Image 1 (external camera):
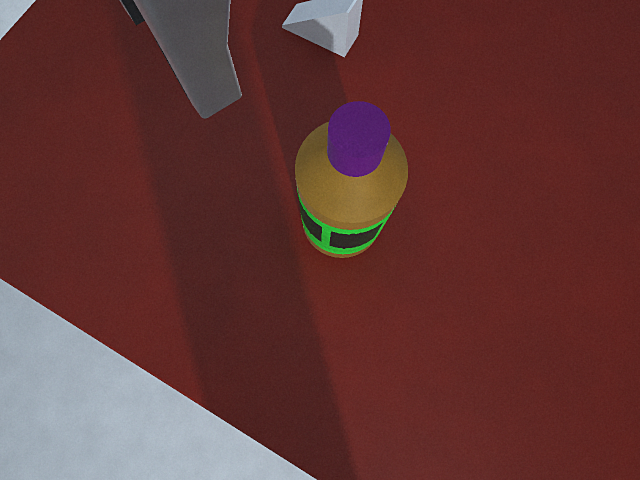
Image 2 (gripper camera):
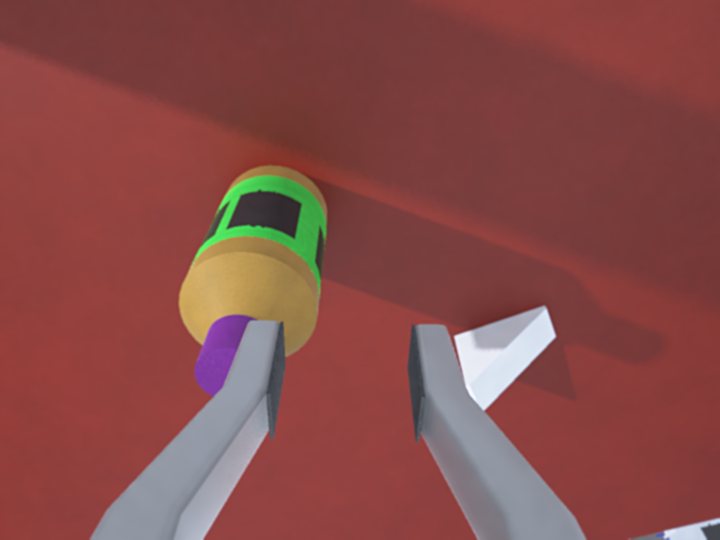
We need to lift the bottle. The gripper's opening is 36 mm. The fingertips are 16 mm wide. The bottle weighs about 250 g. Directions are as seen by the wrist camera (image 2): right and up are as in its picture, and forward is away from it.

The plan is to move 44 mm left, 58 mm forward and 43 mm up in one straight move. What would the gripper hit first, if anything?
Nothing

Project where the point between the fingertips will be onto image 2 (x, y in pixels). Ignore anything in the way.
[238, 216]

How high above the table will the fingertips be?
109 mm
